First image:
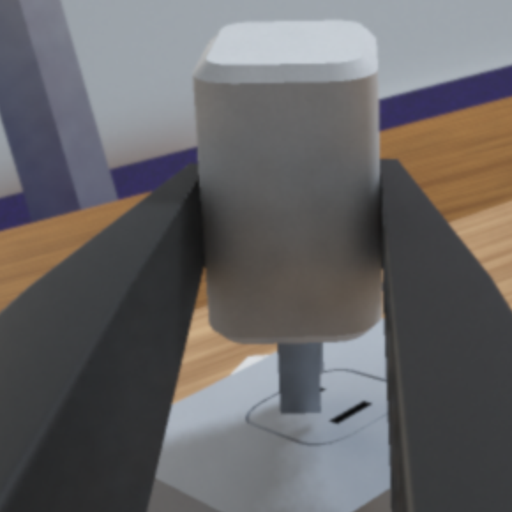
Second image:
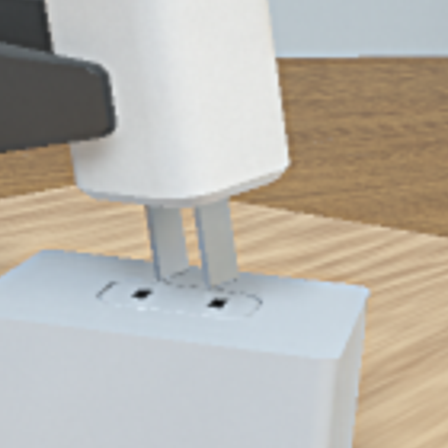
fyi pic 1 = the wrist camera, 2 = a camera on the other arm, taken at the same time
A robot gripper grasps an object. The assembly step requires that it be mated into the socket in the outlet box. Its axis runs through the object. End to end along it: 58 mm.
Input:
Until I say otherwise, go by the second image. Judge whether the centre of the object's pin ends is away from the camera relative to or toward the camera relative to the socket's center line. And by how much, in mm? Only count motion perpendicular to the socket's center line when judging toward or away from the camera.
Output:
away, 2 mm

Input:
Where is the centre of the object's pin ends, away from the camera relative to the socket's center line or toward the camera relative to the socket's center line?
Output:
away

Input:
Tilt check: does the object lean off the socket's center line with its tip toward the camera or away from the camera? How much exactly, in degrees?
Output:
away, 3.6 degrees

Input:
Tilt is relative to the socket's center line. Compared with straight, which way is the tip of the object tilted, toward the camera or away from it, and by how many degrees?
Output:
Away from the camera, 3.6°

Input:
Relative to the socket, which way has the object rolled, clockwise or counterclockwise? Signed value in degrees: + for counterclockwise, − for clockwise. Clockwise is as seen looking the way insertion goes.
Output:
-38.9

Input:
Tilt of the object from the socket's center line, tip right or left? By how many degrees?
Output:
right, 13.1 degrees

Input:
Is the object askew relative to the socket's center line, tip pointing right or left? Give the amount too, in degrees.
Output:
right, 13.1 degrees

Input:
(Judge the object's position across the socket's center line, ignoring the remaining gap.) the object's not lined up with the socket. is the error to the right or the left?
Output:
to the right

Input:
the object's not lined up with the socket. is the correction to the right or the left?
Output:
to the left
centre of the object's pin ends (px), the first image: (302, 391)
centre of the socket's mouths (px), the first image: (327, 404)
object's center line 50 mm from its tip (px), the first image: (290, 92)
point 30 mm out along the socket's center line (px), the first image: (281, 230)
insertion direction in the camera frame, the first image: [0.22, 0.96, 0.19]
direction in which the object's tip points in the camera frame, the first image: [0.01, 0.96, 0.29]
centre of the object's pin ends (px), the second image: (197, 279)
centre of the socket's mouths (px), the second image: (179, 298)
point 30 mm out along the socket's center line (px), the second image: (195, 117)
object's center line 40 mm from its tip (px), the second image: (161, 40)
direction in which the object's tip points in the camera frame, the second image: [0.15, 0.95, 0.28]
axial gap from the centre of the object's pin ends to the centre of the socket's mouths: 3 mm
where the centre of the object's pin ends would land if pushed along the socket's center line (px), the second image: (195, 297)
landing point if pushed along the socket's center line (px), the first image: (307, 408)

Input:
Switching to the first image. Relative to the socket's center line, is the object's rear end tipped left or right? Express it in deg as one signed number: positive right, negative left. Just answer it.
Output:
11.1

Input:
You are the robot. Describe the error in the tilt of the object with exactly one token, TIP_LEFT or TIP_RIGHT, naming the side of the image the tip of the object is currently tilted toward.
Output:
TIP_LEFT

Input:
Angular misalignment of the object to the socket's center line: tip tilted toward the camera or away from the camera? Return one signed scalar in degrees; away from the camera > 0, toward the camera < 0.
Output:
8.0
